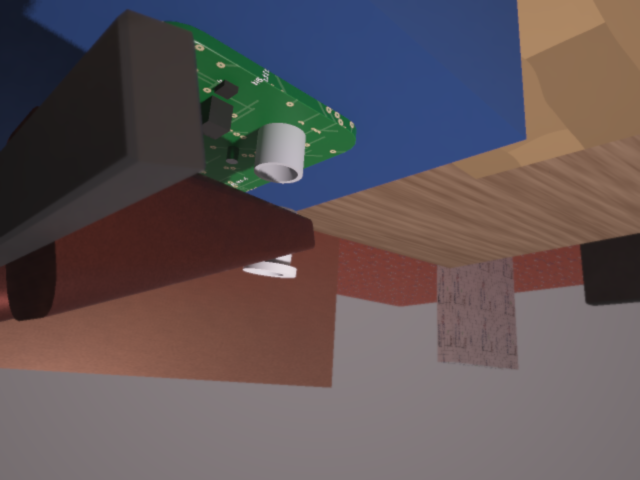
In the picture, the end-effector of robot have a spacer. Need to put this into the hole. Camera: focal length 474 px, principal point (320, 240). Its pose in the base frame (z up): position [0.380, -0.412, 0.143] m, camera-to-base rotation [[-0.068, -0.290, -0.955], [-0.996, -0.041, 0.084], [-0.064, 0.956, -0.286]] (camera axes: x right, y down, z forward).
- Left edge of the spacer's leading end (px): (259, 207)

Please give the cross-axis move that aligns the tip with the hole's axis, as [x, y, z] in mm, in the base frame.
[0.0, 1.0, 0.0]
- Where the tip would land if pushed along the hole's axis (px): (281, 173)

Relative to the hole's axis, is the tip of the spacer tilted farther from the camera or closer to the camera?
Closer

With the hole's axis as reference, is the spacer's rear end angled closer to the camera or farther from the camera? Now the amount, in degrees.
6 degrees farther
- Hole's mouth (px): (278, 173)

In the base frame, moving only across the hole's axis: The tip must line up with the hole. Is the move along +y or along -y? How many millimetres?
1 mm +y
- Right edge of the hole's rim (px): (297, 175)
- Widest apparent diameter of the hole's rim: 40 px
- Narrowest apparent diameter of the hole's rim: 16 px

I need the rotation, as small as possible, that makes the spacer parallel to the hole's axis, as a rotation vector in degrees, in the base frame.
[4, 5, 0]
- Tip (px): (278, 210)
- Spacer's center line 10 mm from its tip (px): (273, 246)
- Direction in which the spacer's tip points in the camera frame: [0.12, -0.97, 0.19]

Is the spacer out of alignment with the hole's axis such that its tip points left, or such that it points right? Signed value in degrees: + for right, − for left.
+3

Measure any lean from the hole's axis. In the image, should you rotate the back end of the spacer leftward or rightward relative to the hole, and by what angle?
Rightward, 3°
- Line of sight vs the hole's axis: 66 degrees
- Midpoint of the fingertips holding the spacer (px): (288, 240)
